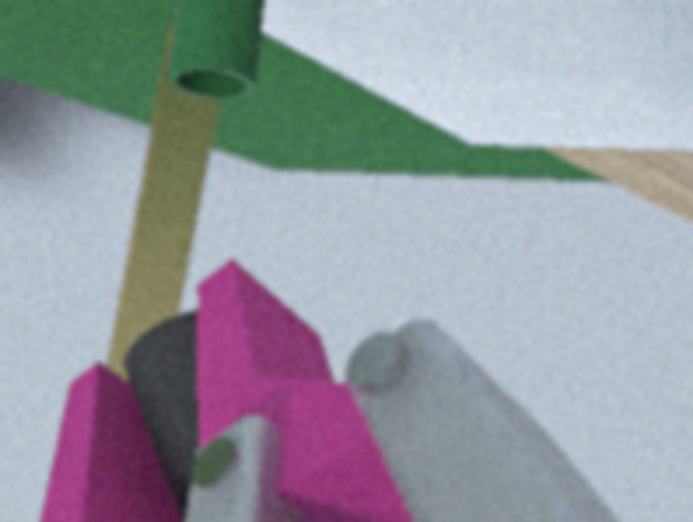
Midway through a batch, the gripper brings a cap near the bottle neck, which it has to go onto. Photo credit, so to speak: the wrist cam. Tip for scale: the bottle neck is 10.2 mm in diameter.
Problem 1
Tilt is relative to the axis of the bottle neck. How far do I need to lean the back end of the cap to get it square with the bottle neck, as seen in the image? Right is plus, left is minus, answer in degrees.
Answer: -25.6°
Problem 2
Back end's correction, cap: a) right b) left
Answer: b
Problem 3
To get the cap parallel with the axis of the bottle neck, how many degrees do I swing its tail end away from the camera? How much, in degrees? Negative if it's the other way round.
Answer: 23.3
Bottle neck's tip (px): (212, 84)
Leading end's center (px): (185, 342)
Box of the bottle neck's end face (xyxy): [168, 67, 256, 100]
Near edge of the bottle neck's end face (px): (214, 67)
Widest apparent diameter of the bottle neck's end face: 89 px
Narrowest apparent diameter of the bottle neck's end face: 32 px
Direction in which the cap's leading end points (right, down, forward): [-0.35, -0.84, 0.41]
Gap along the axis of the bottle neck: 29.8 mm
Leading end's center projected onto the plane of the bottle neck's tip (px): (213, 81)
